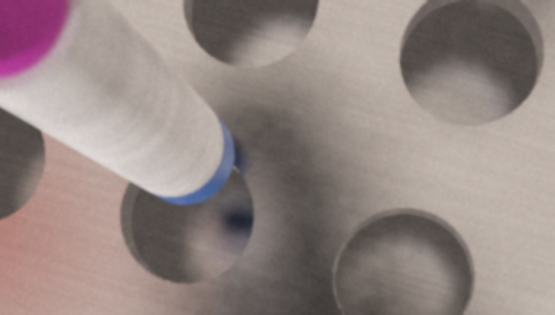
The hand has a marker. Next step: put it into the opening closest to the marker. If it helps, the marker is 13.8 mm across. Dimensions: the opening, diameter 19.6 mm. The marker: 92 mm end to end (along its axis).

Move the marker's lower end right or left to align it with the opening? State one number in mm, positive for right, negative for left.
-1
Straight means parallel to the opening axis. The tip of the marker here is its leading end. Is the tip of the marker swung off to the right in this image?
Yes.
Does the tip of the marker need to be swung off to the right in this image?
No.
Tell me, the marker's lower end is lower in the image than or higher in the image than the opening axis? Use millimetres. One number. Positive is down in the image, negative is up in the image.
-8
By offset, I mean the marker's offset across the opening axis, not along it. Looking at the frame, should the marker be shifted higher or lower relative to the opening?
Lower
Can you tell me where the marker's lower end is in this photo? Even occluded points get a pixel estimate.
[187, 156]
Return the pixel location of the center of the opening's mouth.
[186, 215]
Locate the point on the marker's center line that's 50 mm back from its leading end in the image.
[79, 70]
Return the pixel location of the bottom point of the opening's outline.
[186, 283]
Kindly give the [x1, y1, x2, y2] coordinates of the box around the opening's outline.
[120, 148, 253, 283]
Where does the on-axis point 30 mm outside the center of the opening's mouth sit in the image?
[141, 185]
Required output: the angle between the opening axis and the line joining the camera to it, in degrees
12°
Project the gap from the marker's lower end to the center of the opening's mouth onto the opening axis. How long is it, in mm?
Unclear from nearly end-on: roughly 0 to 10 mm. A look from the side would help.
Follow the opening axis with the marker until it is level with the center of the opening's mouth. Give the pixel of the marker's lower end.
[189, 159]
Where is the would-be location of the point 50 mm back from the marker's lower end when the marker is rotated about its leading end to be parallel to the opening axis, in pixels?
[97, 70]
